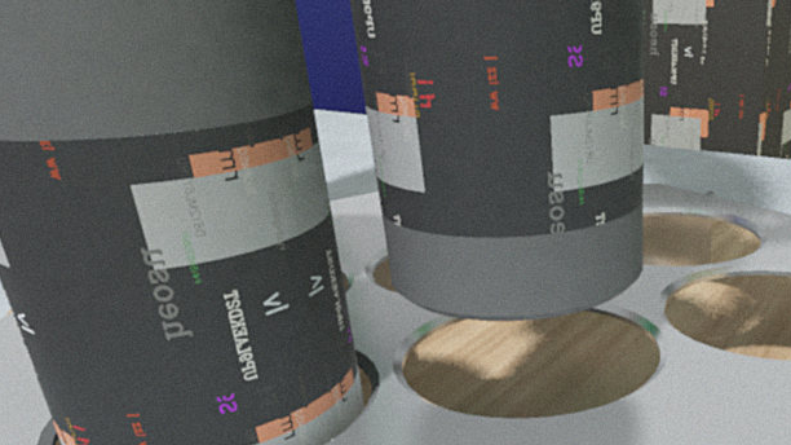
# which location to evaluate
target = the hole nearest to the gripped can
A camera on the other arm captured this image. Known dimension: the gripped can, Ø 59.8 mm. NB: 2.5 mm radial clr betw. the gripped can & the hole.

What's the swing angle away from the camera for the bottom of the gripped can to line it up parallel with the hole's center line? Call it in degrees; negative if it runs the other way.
0
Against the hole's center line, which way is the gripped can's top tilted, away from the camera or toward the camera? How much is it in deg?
0°
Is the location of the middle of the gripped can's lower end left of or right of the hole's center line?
left
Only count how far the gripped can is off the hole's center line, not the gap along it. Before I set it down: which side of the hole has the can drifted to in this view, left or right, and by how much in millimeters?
Left, 2 millimeters
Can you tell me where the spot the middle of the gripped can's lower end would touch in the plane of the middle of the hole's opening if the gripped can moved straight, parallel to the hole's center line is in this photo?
[524, 347]
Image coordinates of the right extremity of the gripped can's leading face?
[633, 268]
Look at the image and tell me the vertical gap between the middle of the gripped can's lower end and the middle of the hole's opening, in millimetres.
20 mm
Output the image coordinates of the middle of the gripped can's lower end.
[519, 274]
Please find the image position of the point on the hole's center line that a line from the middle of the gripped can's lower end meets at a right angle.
[528, 274]
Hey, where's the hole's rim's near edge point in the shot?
[537, 412]
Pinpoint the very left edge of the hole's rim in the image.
[402, 355]
